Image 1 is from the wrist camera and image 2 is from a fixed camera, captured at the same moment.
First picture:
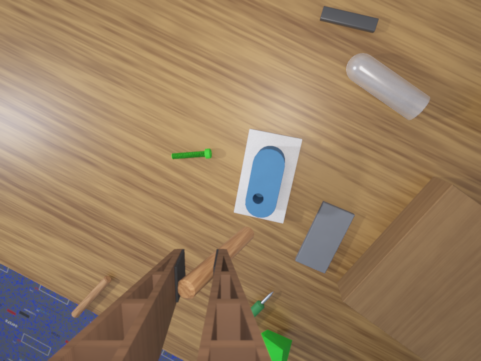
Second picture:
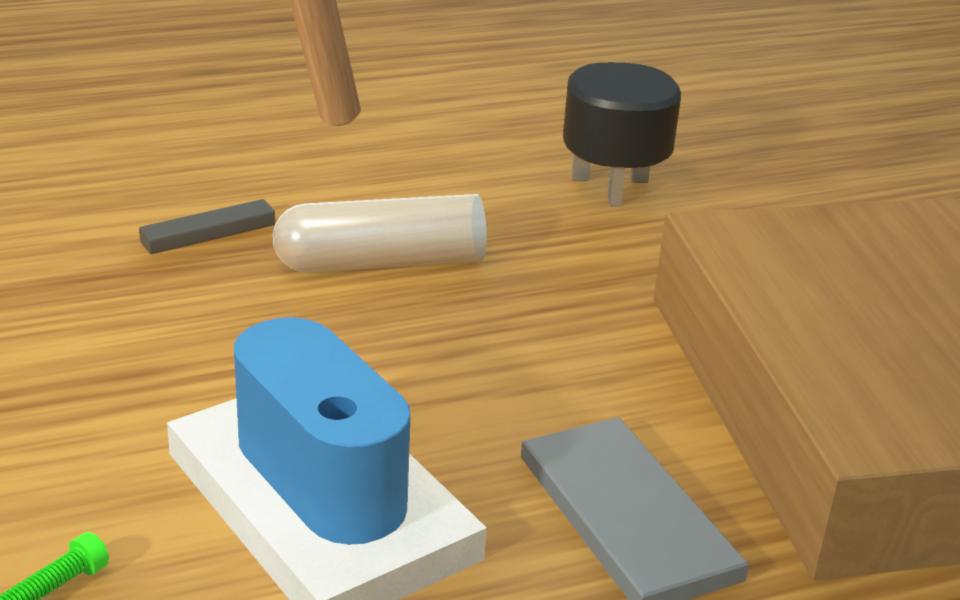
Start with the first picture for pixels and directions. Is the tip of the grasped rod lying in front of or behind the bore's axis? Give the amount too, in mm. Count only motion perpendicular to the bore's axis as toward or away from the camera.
0.6 mm behind
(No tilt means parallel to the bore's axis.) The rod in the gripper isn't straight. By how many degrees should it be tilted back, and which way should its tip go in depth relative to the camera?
5.8°, tip away from the camera
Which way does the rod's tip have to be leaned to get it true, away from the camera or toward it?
Away
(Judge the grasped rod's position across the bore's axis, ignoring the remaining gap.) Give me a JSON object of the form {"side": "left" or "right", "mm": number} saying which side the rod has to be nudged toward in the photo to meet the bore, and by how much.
{"side": "left", "mm": 0.7}
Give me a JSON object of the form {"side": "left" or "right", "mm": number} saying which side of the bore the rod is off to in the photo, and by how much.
{"side": "right", "mm": 0.7}
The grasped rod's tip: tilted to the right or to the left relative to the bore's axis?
right
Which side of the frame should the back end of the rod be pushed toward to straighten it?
Right
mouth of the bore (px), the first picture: (258, 198)
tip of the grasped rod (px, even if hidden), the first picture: (248, 232)
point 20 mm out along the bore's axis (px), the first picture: (255, 205)
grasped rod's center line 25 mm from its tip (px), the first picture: (229, 250)
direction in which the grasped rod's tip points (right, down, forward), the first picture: [0.41, -0.20, 0.89]
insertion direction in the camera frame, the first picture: [0.14, -0.20, 0.97]
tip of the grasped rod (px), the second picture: (341, 116)
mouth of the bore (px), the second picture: (337, 408)
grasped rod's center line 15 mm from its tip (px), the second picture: (326, 54)
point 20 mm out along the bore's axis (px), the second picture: (337, 335)
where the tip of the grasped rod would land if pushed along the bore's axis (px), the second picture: (341, 408)
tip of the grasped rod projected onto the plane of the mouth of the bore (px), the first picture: (258, 199)
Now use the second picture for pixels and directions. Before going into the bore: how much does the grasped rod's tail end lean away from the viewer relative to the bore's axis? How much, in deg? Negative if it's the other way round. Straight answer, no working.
-11.6
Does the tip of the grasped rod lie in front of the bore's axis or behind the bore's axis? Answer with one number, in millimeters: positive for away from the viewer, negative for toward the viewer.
-0.2
